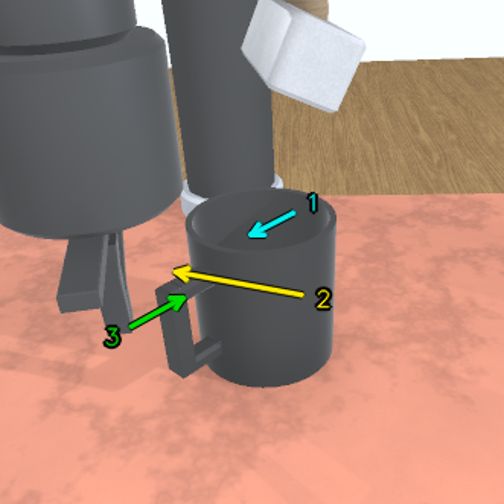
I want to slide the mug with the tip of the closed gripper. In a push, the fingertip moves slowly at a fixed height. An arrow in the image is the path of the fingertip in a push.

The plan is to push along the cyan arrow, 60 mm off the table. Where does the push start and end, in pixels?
From [293, 213] to [251, 234]

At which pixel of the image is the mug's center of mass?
[257, 299]

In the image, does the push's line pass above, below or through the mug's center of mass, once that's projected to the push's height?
Above it

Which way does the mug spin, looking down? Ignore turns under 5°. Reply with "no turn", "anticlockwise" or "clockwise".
anticlockwise
